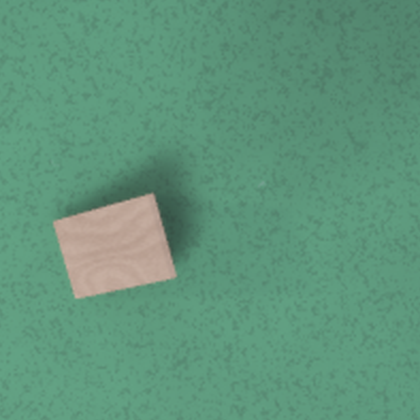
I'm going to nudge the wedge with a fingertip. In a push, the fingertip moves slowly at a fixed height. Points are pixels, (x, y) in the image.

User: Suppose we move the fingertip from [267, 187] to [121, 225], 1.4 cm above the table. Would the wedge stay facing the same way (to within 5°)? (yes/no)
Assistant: no
